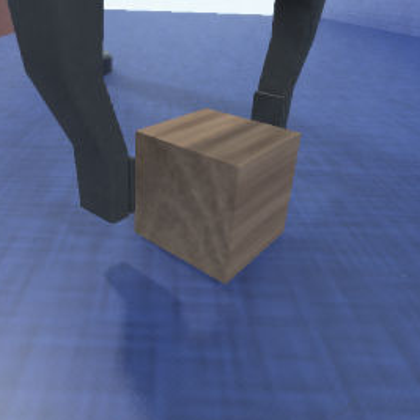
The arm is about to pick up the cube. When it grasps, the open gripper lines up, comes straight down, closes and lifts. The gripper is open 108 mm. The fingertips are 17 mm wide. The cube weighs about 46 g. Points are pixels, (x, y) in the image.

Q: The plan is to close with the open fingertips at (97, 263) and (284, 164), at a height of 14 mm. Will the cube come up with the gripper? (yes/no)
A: yes
